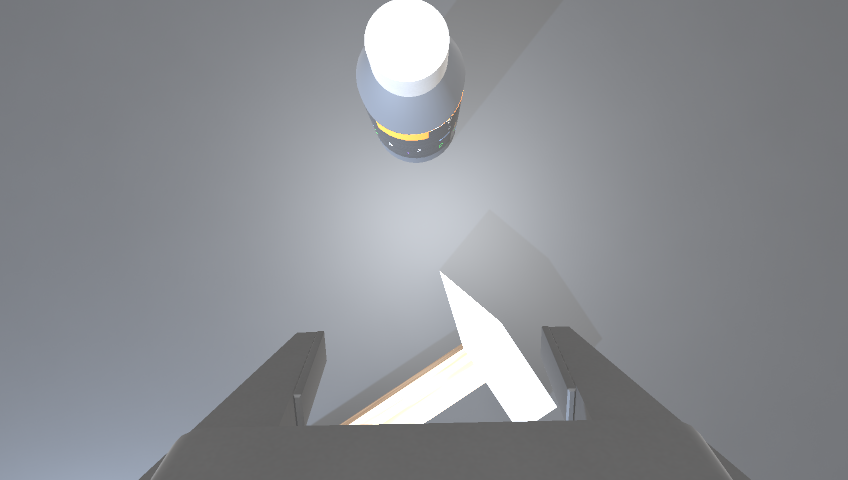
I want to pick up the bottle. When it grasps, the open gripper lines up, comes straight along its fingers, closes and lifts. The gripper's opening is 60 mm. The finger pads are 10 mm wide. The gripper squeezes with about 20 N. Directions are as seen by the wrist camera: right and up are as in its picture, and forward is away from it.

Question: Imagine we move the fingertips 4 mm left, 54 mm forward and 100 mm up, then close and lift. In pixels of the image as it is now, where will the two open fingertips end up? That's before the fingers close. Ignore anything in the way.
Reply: (339, 51) and (500, 47)

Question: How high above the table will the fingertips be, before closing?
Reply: 93 mm

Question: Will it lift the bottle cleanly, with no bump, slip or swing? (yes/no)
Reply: yes

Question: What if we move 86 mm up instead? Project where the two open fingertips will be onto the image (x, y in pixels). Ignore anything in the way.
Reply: (325, 38) and (540, 32)

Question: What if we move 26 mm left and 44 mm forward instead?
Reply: (273, 323) and (441, 319)

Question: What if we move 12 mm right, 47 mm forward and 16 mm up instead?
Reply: (380, 277) and (547, 273)

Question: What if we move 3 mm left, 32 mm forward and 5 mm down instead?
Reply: (332, 343) and (512, 339)

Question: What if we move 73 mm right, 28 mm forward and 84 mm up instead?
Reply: (561, 75) and (745, 70)

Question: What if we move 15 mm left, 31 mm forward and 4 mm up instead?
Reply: (295, 318) and (476, 314)

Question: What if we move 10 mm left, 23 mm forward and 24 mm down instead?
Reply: (306, 406) and (494, 402)
